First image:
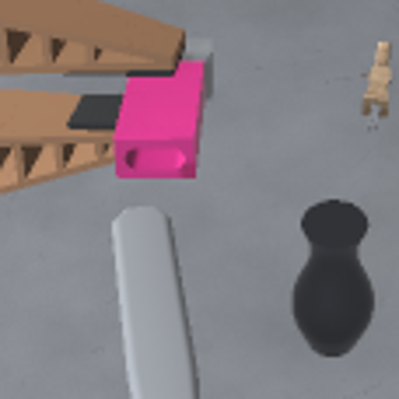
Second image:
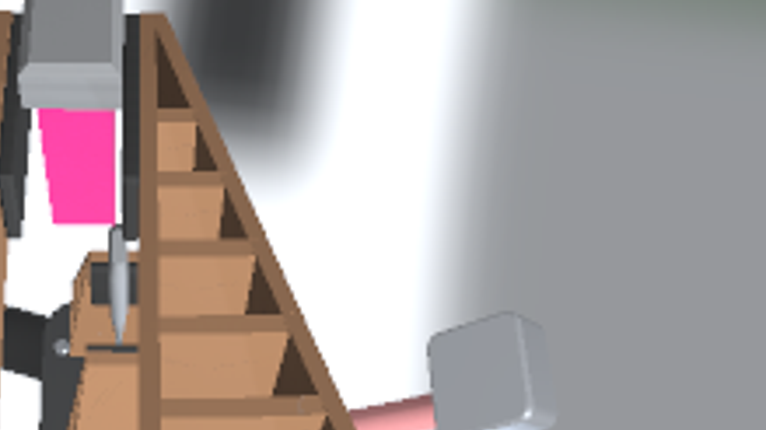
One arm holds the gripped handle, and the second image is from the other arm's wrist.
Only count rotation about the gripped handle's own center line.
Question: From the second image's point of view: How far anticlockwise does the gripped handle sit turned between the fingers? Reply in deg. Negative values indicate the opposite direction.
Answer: 0

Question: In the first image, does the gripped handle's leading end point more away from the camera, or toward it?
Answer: Away
